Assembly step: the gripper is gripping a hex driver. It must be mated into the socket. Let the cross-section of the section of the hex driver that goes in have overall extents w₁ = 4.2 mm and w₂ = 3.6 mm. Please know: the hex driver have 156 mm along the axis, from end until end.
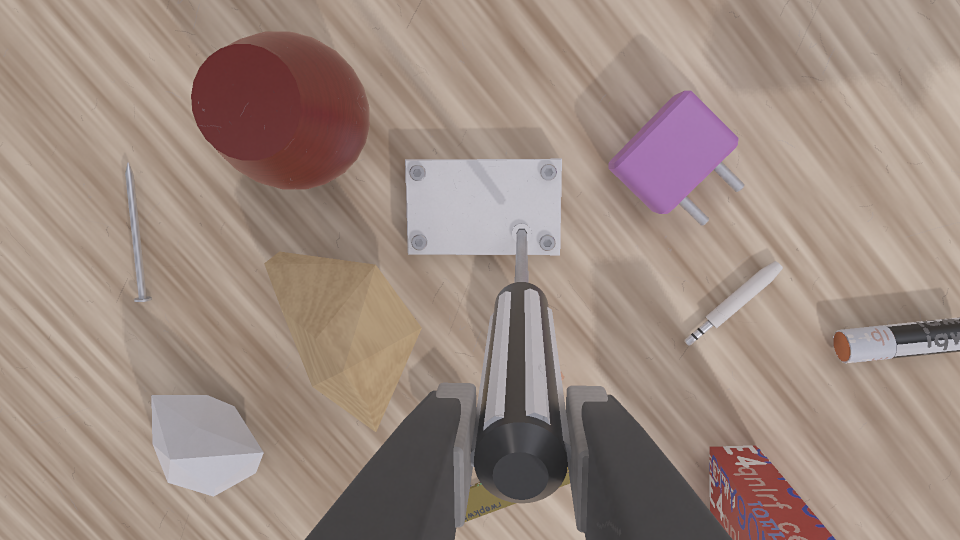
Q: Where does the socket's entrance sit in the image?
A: (521, 233)
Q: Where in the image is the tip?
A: (521, 234)
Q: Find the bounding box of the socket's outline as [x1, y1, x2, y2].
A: [516, 228, 527, 238]
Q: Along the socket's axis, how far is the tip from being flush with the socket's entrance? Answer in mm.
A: Can't tell exactly from nearly end-on: roughly 5 to 30 mm. A look from the side would help.
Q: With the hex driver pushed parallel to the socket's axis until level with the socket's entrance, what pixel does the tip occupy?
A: (521, 231)
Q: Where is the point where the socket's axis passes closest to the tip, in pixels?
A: (521, 236)
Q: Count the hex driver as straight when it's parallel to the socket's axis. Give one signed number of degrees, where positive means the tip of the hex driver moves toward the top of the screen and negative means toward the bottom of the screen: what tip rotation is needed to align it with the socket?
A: -6
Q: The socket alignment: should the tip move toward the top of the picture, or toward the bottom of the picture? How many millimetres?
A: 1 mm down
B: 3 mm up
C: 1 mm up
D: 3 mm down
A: A
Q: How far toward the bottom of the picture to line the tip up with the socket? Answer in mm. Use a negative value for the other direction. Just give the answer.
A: 1
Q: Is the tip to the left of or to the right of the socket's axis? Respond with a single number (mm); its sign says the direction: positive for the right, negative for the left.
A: 0
